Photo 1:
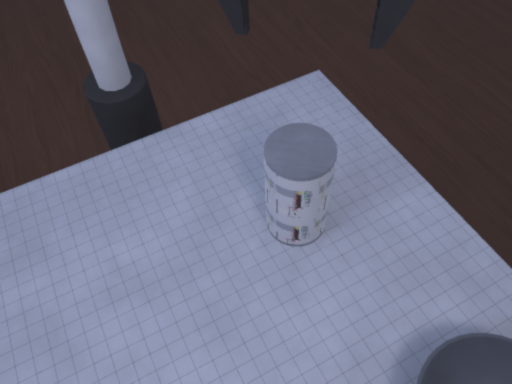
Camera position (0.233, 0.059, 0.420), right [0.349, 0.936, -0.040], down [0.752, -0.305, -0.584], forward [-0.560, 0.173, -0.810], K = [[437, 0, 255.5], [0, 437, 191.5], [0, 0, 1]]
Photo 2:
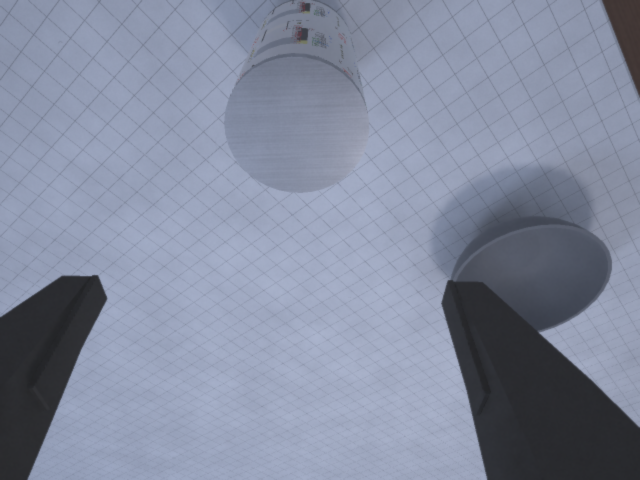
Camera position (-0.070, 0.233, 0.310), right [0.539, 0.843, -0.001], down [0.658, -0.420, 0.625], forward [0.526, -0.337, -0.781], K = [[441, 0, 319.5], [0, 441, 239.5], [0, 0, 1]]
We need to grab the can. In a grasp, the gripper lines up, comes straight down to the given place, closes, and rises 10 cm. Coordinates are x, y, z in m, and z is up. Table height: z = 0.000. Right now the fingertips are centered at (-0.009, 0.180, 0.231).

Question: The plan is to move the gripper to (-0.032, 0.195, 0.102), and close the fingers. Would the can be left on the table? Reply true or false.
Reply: true

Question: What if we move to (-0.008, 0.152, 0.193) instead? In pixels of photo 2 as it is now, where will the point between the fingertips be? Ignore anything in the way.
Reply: (217, 243)

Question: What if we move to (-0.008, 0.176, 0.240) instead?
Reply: (258, 326)

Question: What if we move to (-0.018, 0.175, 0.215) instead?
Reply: (246, 234)

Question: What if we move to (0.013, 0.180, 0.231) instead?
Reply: (321, 336)
